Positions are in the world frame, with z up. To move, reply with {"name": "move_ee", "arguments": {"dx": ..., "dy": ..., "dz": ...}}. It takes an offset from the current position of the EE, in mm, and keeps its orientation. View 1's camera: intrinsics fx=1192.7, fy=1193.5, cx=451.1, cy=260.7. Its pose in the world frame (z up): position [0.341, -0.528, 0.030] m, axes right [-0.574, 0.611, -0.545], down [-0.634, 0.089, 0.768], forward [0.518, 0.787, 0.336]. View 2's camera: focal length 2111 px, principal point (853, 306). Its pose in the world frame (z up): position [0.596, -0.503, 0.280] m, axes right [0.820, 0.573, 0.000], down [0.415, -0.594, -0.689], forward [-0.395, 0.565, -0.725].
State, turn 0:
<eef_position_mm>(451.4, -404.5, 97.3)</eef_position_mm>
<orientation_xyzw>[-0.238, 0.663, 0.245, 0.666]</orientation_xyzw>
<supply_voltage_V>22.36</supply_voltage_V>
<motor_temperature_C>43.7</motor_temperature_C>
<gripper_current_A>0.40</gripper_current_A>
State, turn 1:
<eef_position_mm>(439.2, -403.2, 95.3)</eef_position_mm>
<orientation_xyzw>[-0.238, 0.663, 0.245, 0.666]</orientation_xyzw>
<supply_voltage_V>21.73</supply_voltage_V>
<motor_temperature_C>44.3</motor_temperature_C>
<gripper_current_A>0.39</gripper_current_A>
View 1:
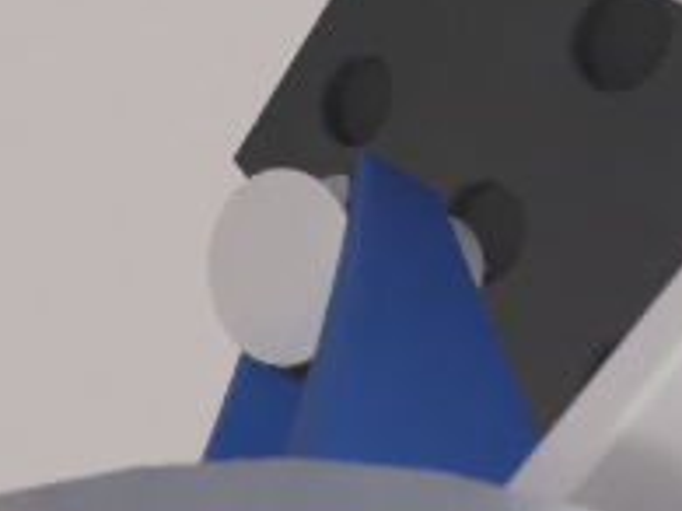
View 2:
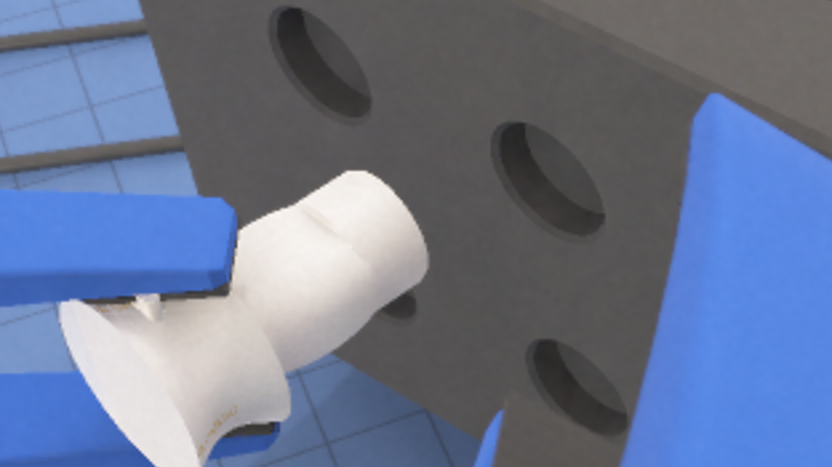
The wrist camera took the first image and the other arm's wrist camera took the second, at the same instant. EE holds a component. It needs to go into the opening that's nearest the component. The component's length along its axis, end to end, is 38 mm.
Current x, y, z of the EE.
(439.2, -403.2, 95.3)
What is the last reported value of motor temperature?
44.3 C
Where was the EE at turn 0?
(451.4, -404.5, 97.3)
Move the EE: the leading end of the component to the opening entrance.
{"name": "move_ee", "arguments": {"dx": 10.1, "dy": 18.5, "dz": -1.8}}
